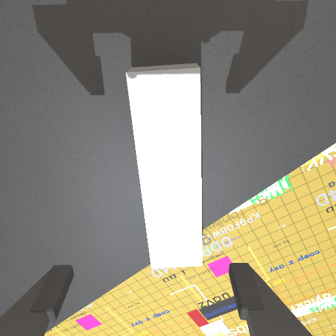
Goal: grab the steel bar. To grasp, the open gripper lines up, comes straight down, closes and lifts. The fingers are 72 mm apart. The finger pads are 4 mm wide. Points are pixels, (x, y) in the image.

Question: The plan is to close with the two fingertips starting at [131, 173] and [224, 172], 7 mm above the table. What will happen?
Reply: It's held firmly, and lifts cleanly.
